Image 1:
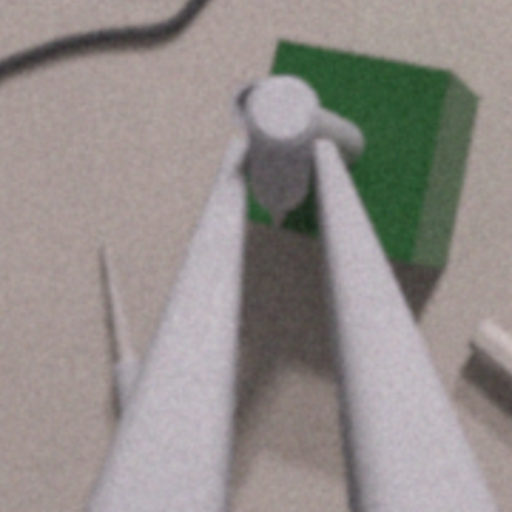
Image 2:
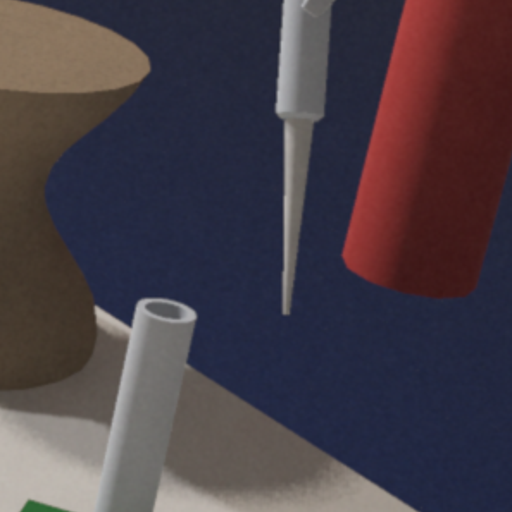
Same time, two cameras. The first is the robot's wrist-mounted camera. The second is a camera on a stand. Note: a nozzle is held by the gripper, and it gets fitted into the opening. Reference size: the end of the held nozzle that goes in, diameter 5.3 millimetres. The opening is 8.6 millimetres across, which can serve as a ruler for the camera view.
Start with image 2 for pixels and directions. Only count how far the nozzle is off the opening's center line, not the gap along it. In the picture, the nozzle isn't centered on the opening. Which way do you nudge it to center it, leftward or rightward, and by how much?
Leftward, 22.4 mm
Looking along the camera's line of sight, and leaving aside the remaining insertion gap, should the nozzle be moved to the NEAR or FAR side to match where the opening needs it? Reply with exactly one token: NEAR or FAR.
NEAR
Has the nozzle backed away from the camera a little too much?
Yes
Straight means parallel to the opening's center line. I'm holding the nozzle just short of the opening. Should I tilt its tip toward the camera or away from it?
Away from the camera.
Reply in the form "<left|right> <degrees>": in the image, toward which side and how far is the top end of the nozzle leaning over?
left 8.4
